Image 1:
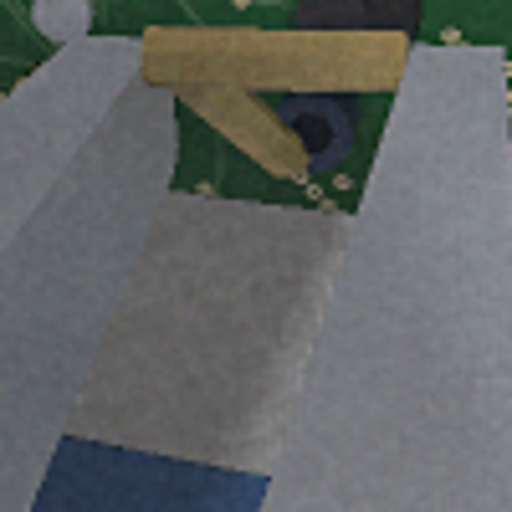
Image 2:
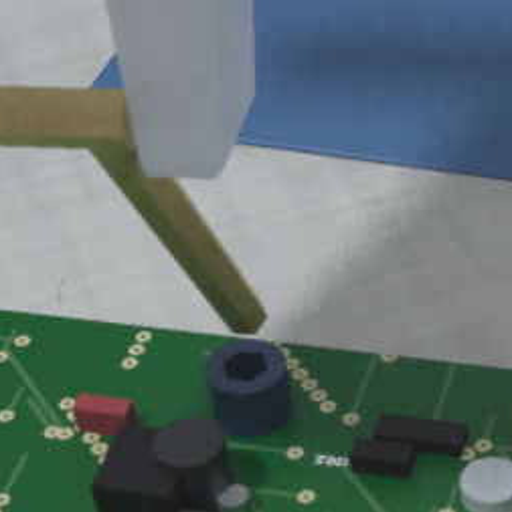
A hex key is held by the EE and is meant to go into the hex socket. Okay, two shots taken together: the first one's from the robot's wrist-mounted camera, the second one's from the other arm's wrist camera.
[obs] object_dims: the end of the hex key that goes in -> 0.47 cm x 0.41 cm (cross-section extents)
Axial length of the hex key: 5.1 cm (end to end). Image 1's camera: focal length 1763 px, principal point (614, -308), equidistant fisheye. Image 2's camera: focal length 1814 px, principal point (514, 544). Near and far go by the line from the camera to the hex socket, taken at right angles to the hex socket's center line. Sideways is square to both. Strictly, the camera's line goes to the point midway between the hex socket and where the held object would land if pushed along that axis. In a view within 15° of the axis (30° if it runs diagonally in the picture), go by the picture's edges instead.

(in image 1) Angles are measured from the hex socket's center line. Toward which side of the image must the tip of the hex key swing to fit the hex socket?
Left

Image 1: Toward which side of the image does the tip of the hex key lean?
Right

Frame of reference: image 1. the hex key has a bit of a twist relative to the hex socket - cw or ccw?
ccw

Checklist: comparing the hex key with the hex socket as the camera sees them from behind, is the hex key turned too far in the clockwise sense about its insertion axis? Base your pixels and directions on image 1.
No

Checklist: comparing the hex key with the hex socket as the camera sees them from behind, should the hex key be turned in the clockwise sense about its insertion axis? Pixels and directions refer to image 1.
Yes

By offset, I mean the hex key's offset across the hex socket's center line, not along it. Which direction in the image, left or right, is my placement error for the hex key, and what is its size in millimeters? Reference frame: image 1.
Left, 1 mm

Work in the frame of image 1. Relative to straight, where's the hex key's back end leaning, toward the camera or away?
It's leaning toward the camera.

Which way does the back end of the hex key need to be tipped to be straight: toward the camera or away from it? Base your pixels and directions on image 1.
The back end needs to be tipped away from the camera.

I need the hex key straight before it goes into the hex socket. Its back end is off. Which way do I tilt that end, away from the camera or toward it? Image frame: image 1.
Away from the camera.
